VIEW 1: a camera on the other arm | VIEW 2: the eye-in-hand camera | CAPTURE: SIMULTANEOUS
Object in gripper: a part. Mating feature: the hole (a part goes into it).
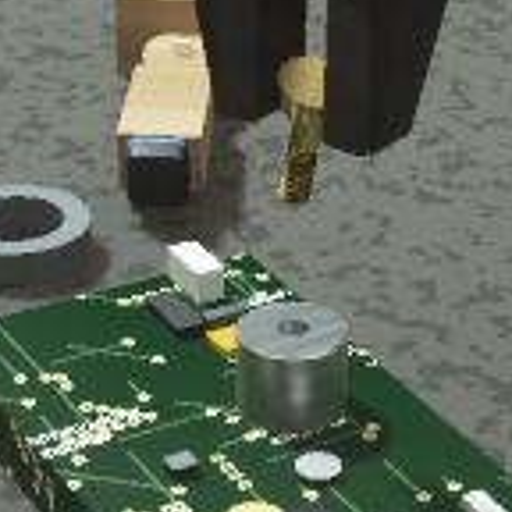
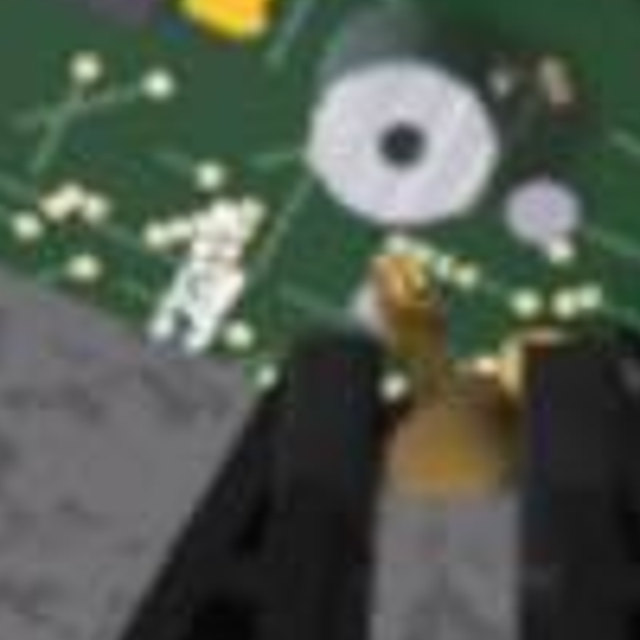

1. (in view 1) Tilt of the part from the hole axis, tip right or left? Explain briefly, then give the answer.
Tip at [294, 196]
10 mm back along its center line: [306, 136]
If it were straight, that would be at [294, 123]
The difference has a component of 11.3 px right
At about 8.19 px/mm, that's 11.3 / 8.19 = 1.4 mm
Its rear end leans asin(1.4 / 10) = 8° that way, so its tip points left
Answer: Left
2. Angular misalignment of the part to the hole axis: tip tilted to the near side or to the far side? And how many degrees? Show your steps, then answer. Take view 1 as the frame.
If it were straight, the part would be seen about 63° from end-on
It's seen about 48° from end-on
Its rear end leans 63 - 48 = 15° to the near side, so its tip points to the far side
Answer: Far side, 15 deg
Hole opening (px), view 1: [292, 328]
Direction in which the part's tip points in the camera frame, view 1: [-0.24, 0.63, 0.74]
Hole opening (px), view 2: [403, 146]
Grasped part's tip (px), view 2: [394, 271]
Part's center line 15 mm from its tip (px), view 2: [442, 411]
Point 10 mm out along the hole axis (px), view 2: [398, 208]
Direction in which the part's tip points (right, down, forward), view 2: [-0.24, -0.59, 0.77]
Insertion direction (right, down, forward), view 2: [0.02, -0.47, 0.88]
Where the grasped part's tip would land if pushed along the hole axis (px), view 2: [403, 146]
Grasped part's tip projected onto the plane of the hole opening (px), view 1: [292, 328]
